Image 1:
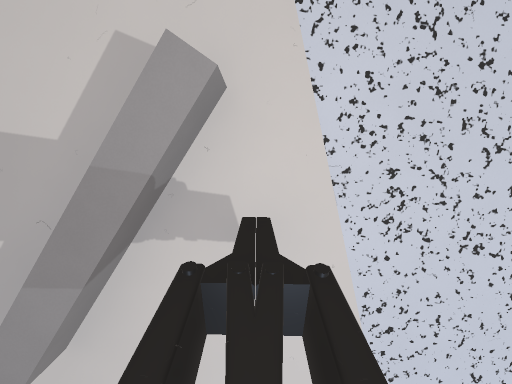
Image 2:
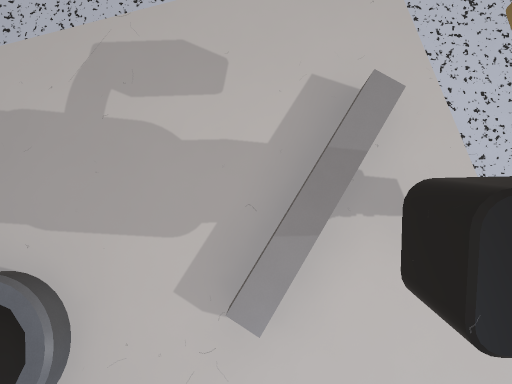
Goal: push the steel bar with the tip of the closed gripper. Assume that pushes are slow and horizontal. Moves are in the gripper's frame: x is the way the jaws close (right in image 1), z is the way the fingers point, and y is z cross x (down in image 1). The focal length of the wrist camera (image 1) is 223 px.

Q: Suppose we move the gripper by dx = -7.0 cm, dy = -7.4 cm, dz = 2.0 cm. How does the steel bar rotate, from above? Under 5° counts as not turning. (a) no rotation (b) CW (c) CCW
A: c

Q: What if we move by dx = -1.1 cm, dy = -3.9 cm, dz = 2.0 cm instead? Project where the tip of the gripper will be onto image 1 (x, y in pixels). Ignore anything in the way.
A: [235, 146]

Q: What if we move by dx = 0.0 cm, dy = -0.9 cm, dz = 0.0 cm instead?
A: [256, 222]

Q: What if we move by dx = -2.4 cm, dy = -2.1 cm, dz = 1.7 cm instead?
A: [208, 183]

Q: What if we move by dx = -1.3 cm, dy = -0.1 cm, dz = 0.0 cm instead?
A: [229, 236]

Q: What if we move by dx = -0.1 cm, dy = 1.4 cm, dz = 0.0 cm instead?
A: [254, 260]
